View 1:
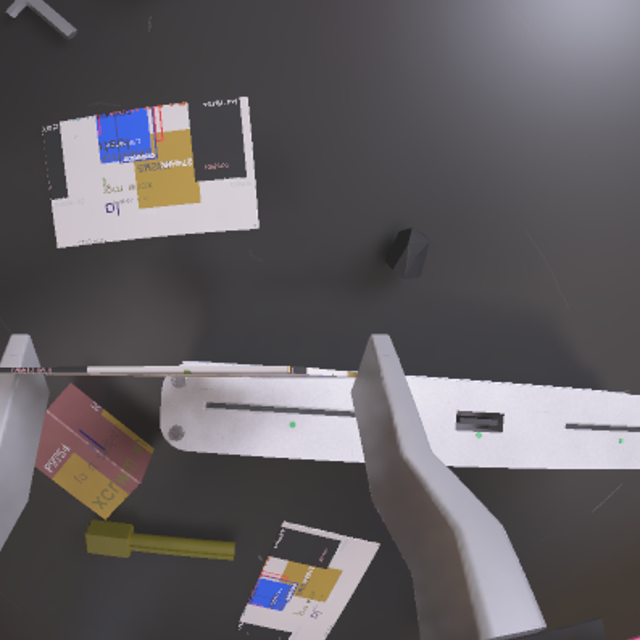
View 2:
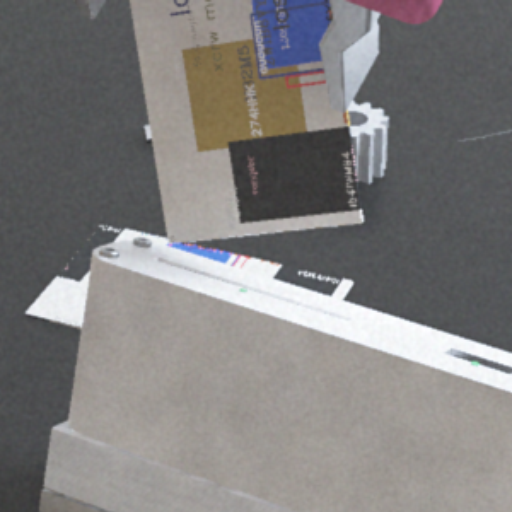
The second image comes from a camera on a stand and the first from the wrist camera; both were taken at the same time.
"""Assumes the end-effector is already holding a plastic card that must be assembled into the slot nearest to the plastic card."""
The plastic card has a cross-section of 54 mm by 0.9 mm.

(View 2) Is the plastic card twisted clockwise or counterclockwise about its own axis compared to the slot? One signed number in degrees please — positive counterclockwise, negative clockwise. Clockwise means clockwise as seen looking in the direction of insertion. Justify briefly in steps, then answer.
Across its tip, its midline runs from (174, 243) to (357, 223)
Matched to the slot, that would run from (177, 242) to (355, 224)
So it's rolled about 3° counterclockwise
So: 3
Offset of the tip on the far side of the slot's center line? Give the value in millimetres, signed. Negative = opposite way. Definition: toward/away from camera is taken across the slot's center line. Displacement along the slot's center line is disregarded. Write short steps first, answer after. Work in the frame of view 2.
Tip at (263, 233), slot at (250, 288)
Gap along the axis ≈ 11.5 mm
Pushed straight in, it lands at (256, 276)
Its miss has a component of 12.5 px away from the camera
Scale that way ≈ 1.1 px/mm
Offset = 12.5 / 1.1 = 11.4 mm
So: 11.4
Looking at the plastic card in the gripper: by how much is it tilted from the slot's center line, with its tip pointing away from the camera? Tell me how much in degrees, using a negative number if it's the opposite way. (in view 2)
-9
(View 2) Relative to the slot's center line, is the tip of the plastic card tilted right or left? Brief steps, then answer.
Tip at (263, 233)
50 mm back along its center line: (234, 33)
If it were straight, that would be at (298, 36)
The difference has a component of 64.8 px left
At about 4.07 px/mm, that's 64.8 / 4.07 = 15.9 mm
Its back end leans asin(15.9 / 50) = 19° that way, so its tip points right
So: right
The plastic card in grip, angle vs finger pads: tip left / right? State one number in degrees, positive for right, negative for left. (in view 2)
26
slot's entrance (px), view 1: (293, 410)
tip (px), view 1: (285, 376)
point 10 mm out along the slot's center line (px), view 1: (296, 413)
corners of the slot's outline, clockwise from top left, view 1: (207, 402), (377, 413), (377, 418), (207, 407)
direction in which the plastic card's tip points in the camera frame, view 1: [0.44, 0.00, 0.90]
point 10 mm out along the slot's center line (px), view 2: (257, 250)
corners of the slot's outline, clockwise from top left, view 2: (157, 259), (160, 258), (348, 317), (345, 319)
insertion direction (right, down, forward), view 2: [-0.17, 0.91, 0.38]
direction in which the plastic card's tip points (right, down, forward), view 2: [0.14, 0.96, 0.23]
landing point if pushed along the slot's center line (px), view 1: (283, 375)
